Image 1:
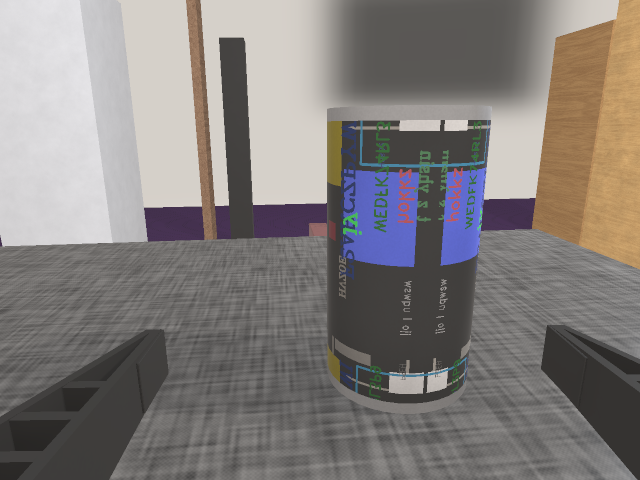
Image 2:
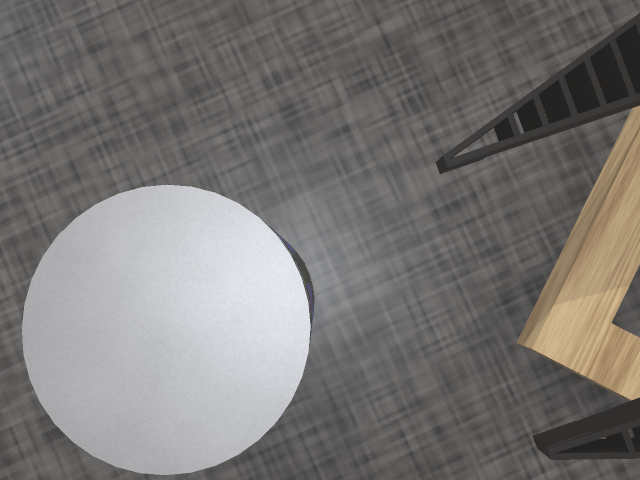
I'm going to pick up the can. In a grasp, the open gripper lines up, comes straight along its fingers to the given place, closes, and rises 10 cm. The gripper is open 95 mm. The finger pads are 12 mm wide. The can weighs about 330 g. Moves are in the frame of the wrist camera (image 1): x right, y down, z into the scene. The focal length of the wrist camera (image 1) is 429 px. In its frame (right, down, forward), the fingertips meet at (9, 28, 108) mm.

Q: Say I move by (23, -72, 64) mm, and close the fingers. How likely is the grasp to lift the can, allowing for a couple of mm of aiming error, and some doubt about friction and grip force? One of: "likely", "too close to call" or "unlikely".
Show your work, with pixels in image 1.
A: Open fingertips: (281, 129) and (518, 127)
Their height above the table: 114 mm
Way in: clear.
The fingers overlap it by 25 mm from their tips.
Width at the pads: 63 mm
Once gripped, the pads press on it about 15° from head-on.
Weight: about 330 g
Center of mass: (400, 249)
The pads can hold that.
Answer: likely

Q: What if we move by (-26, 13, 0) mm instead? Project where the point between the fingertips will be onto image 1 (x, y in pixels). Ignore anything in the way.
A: (251, 399)

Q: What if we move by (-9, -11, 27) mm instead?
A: (318, 290)

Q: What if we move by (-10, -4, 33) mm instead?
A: (315, 312)

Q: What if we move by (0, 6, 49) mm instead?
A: (344, 332)

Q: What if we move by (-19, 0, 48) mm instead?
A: (292, 315)

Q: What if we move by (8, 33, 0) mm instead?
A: (388, 479)

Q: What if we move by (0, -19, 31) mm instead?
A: (347, 266)

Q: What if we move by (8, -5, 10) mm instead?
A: (382, 320)
